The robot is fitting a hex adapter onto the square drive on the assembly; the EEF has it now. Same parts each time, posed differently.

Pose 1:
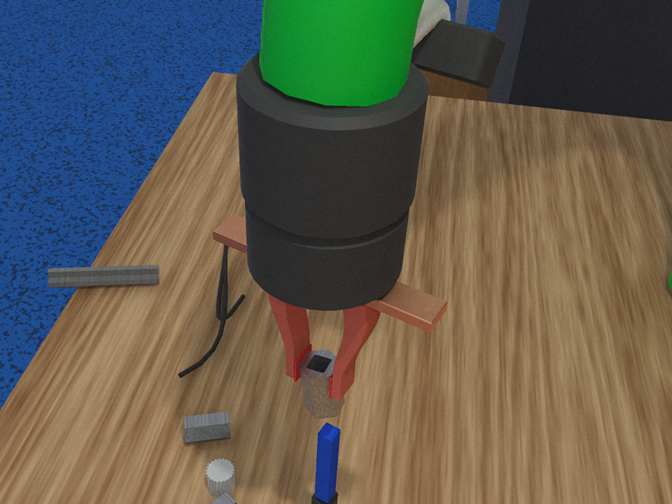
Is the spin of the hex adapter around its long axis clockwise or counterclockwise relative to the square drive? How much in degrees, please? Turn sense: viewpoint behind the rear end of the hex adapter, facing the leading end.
Counterclockwise, 5°
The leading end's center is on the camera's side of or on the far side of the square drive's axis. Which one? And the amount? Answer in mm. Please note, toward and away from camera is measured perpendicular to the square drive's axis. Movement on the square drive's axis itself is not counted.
Camera's side, 3.1 mm
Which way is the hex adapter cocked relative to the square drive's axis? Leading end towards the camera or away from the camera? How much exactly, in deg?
Away, 1°
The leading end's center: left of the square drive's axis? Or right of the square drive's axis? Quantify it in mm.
Left, 3.0 mm
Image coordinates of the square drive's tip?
(329, 429)
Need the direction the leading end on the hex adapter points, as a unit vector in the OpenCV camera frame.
[0.09, 0.77, 0.64]

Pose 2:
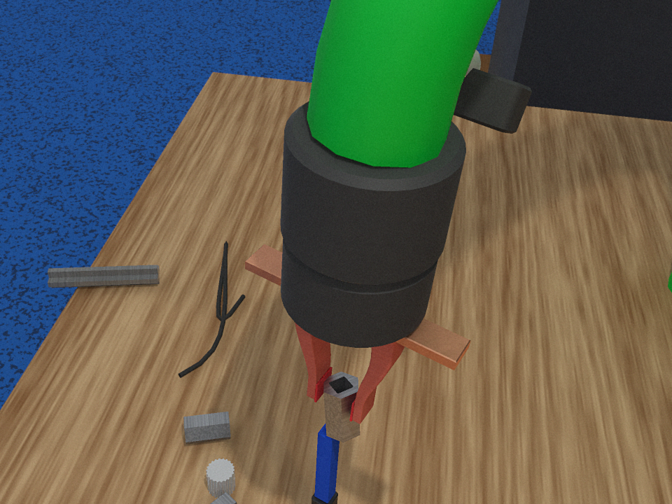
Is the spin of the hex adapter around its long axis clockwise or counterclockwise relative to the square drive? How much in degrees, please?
Clockwise, 30°
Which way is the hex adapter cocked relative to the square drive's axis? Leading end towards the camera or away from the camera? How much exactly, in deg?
Towards, 6°
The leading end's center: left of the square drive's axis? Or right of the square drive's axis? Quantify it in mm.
Right, 7.6 mm
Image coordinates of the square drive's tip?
(329, 429)
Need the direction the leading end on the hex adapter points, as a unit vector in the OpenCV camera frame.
[0.05, 0.84, 0.54]

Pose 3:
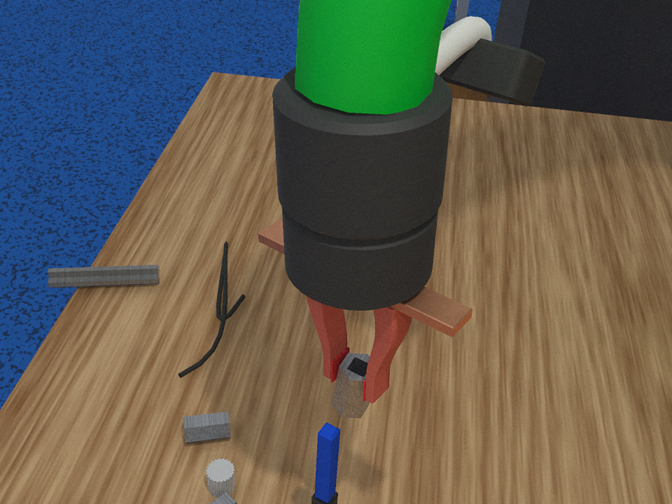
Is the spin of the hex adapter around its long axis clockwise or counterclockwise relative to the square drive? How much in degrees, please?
Counterclockwise, 4°
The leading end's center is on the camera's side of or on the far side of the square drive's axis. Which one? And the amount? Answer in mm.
Far side, 8.4 mm
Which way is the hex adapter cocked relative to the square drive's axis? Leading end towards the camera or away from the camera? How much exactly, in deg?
Away, 3°
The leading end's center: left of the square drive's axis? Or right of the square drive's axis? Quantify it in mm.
Right, 10.3 mm
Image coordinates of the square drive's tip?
(329, 429)
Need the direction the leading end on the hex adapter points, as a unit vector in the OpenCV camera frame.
[-0.13, 0.74, 0.66]

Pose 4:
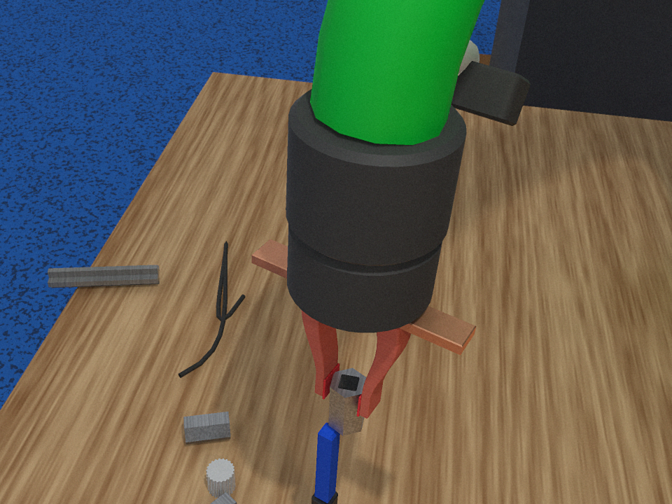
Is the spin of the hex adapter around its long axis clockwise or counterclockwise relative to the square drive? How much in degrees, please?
Counterclockwise, 19°
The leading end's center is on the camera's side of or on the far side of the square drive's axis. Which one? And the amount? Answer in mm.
Far side, 4.6 mm
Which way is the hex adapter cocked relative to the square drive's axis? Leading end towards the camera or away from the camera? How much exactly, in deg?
Away, 1°
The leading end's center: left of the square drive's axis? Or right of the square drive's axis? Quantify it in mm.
Right, 9.2 mm
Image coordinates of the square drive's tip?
(329, 429)
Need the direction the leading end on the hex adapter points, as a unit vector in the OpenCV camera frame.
[-0.02, 0.77, 0.64]

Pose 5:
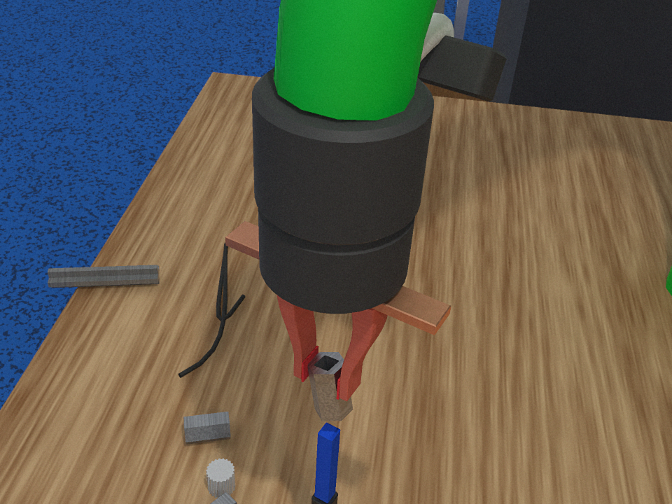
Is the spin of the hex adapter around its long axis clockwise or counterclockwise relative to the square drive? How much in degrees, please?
Clockwise, 7°
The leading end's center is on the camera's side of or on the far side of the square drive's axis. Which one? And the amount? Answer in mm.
Far side, 3.2 mm
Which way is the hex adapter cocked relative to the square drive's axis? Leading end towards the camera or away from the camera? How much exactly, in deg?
Towards, 8°
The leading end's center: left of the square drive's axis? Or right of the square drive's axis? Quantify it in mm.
Right, 1.8 mm
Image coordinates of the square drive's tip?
(329, 429)
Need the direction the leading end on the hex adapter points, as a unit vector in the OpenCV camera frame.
[0.12, 0.86, 0.50]

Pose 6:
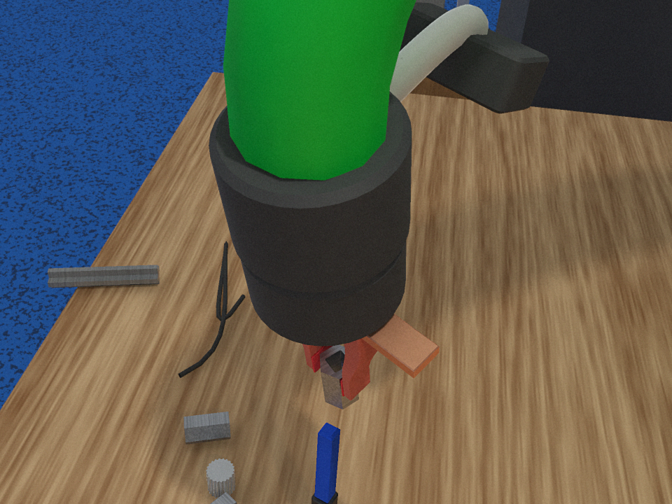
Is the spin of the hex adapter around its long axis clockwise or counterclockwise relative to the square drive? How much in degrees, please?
Clockwise, 26°
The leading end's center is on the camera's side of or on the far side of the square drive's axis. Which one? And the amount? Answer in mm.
Far side, 8.4 mm
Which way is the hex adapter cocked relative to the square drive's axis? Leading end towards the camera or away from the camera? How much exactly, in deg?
Away, 12°
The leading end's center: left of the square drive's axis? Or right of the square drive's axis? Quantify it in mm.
Right, 5.2 mm
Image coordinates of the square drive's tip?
(329, 429)
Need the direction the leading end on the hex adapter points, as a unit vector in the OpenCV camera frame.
[0.07, 0.63, 0.77]

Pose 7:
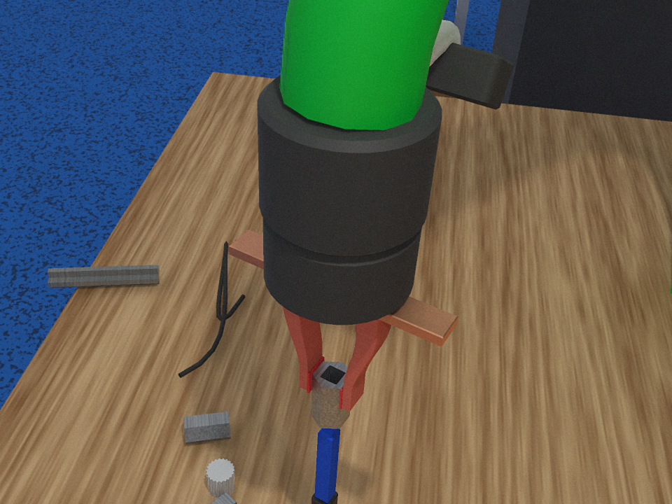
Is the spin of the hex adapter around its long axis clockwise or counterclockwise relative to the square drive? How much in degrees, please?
0°
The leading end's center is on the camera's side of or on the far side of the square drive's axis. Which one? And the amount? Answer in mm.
0.0 mm
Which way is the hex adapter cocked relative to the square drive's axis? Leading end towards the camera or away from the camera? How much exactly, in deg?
0°
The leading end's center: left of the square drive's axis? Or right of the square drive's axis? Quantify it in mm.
0.0 mm
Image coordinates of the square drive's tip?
(329, 429)
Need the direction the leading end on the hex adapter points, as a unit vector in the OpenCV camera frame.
[-0.04, 0.78, 0.63]

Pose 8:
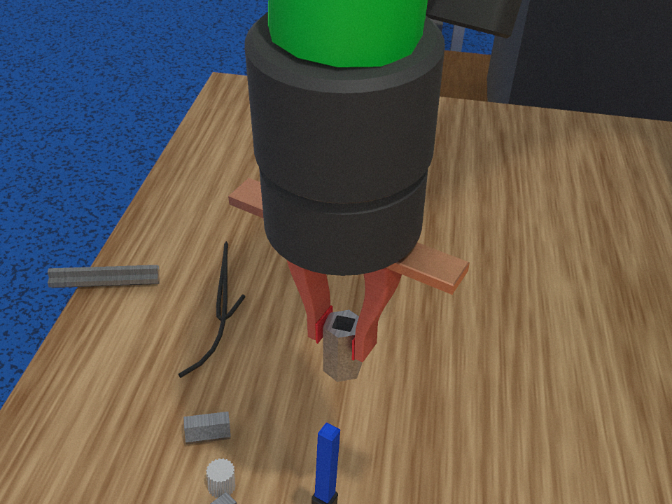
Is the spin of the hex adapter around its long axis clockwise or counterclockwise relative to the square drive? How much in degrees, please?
Counterclockwise, 15°
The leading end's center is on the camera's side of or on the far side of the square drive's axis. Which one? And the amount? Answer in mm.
Far side, 8.2 mm
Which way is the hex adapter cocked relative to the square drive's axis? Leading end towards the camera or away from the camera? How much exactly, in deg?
0°
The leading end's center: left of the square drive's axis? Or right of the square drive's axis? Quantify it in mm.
Right, 4.8 mm
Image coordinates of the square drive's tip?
(329, 429)
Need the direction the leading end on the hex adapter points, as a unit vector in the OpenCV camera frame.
[-0.01, 0.78, 0.62]
